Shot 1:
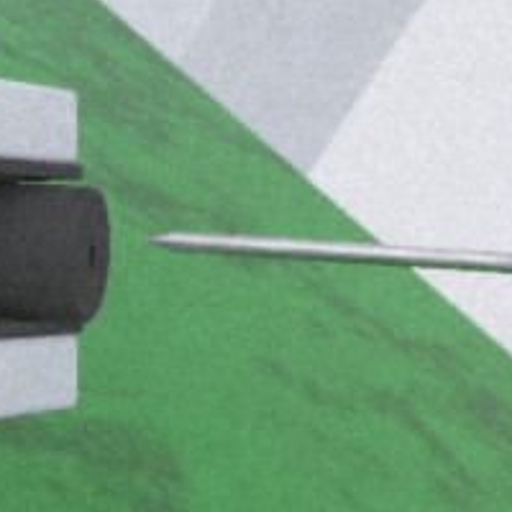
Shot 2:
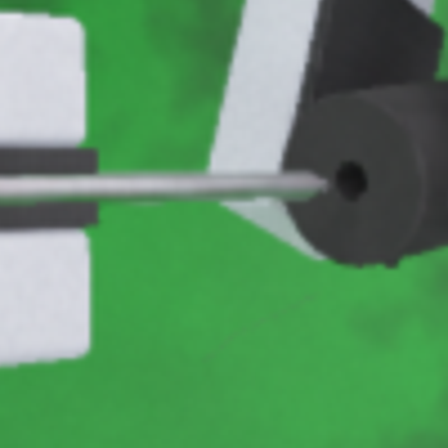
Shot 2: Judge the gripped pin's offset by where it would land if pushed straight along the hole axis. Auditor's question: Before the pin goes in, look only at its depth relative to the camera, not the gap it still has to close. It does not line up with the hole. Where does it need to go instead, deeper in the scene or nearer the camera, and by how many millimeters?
Deeper in the scene, 2.0 mm
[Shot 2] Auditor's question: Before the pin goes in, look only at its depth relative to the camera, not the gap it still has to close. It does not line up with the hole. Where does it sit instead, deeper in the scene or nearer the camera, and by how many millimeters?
Nearer the camera, 2.0 mm
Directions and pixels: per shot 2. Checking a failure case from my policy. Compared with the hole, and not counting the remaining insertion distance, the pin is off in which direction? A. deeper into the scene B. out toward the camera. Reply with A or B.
B
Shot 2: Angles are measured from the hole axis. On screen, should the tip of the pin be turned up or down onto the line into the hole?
up
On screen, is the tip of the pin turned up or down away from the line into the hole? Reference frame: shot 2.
down
